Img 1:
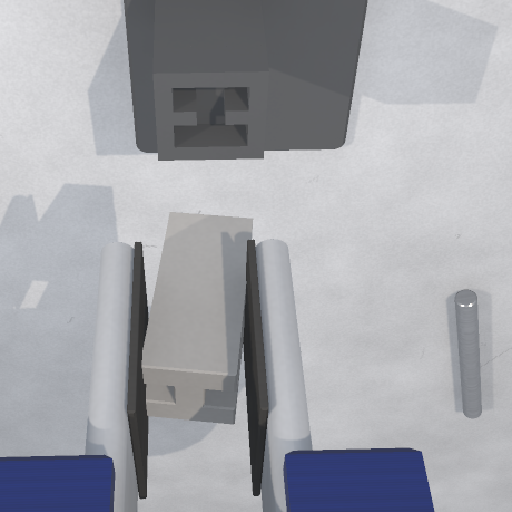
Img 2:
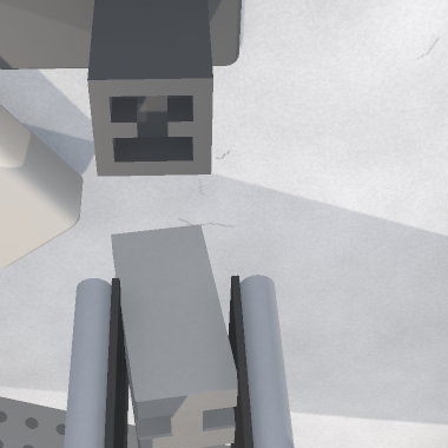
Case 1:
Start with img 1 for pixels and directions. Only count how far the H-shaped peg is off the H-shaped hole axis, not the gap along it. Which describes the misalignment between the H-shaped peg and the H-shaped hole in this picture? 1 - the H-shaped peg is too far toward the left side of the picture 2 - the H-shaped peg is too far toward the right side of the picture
1
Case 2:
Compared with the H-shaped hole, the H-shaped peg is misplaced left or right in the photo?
Left
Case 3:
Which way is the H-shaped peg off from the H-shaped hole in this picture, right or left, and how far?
Left, 0.8 mm
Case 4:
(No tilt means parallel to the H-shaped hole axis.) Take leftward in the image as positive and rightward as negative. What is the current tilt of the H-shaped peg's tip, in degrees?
-8°
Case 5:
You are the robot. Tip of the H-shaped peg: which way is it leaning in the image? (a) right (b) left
a
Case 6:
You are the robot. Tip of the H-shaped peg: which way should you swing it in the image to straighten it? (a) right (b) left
b
